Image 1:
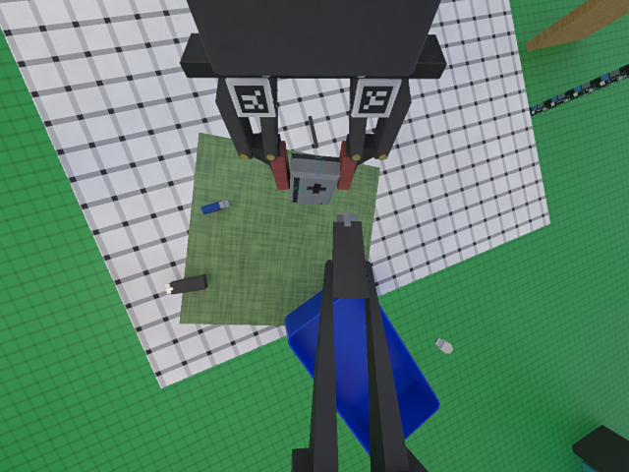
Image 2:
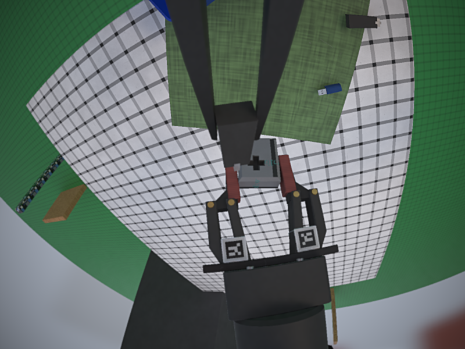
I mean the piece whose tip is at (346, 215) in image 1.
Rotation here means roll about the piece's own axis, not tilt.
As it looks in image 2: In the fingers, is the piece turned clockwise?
no

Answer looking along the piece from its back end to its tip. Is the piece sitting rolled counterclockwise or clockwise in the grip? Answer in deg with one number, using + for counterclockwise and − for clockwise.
10

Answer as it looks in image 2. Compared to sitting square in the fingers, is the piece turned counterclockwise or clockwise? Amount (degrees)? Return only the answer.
counterclockwise, 10°

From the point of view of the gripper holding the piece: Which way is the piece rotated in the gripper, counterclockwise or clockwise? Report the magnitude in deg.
counterclockwise, 10°
